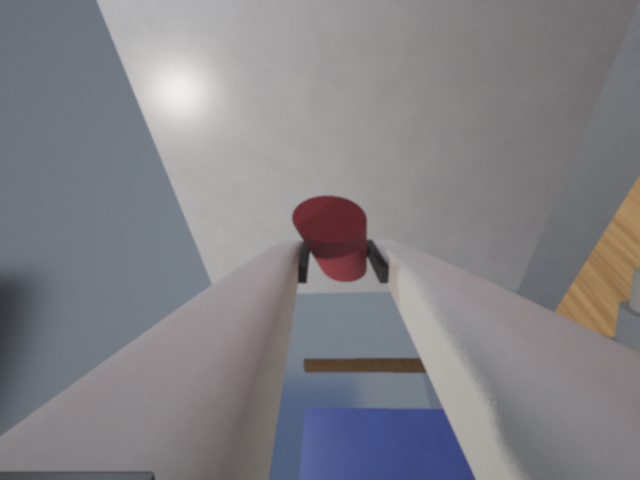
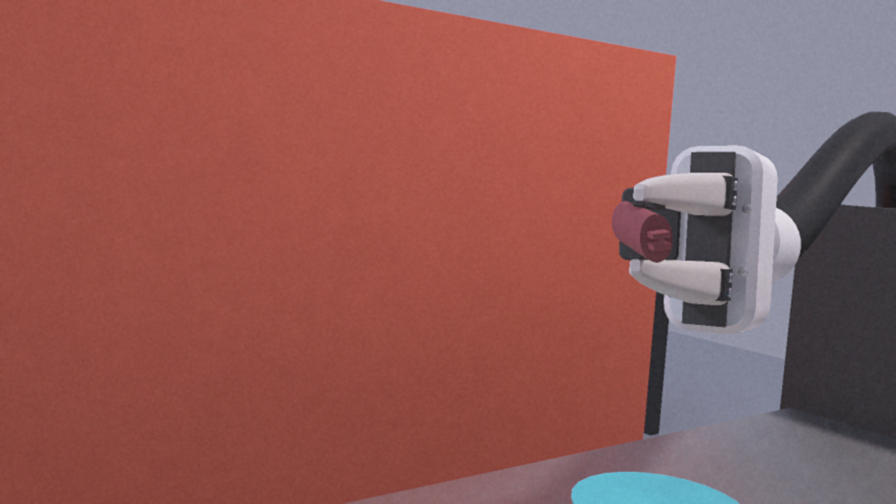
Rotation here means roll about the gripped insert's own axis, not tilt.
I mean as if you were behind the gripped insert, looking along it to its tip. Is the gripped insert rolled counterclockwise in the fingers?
No

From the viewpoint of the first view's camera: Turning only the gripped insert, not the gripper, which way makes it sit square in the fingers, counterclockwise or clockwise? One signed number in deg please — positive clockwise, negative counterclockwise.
-10

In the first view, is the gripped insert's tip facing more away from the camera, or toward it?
Away

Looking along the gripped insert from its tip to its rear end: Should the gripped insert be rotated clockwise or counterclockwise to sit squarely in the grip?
Clockwise

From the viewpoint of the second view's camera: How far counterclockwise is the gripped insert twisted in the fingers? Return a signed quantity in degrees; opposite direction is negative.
10
